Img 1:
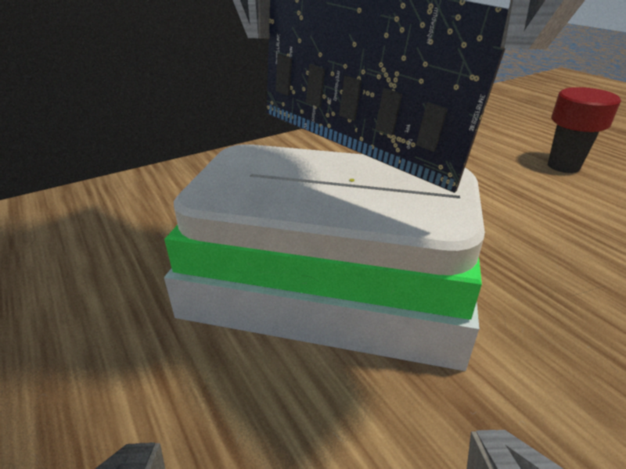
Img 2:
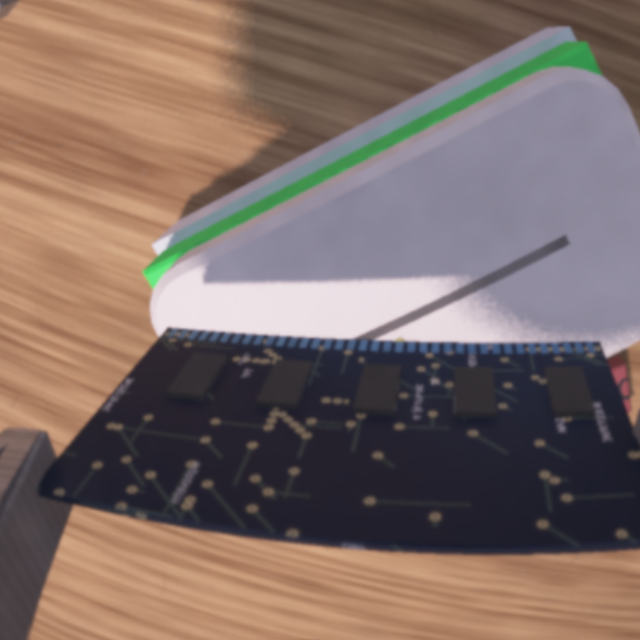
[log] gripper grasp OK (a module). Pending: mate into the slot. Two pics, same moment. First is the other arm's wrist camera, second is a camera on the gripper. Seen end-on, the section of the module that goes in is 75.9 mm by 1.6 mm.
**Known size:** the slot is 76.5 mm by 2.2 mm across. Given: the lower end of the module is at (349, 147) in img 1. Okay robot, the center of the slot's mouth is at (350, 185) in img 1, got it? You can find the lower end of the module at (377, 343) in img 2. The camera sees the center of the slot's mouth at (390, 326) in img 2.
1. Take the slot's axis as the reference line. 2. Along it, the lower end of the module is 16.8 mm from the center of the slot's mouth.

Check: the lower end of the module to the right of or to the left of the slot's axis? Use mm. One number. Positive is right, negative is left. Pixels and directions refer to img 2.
-2
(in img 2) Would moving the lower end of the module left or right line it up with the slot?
Right
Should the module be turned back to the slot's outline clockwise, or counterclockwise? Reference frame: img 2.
counterclockwise
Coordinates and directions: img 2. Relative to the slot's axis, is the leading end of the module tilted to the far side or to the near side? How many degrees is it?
3° to the near side
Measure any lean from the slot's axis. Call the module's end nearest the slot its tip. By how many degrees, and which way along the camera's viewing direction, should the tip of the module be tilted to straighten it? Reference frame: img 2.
3° away from the camera
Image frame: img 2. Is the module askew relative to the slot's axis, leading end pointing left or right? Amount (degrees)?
5° right
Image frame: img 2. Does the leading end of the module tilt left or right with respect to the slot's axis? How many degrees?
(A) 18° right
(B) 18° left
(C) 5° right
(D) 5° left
C
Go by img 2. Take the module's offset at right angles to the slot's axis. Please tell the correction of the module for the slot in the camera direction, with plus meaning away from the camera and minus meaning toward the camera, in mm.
+5 mm
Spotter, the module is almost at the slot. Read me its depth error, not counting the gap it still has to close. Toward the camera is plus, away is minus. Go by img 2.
+5 mm
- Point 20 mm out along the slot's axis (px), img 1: (352, 132)
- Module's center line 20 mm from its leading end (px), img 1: (359, 86)
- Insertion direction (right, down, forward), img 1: [0.02, 0.81, 0.59]
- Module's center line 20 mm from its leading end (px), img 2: (362, 409)
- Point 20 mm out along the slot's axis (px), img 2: (391, 376)
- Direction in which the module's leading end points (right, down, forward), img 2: [0.17, -0.24, 0.96]
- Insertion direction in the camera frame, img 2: [0.08, -0.19, 0.98]
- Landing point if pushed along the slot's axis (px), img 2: (378, 304)
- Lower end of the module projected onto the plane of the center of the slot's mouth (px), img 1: (347, 192)
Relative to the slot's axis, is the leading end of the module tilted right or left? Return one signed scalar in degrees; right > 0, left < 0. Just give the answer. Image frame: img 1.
-6
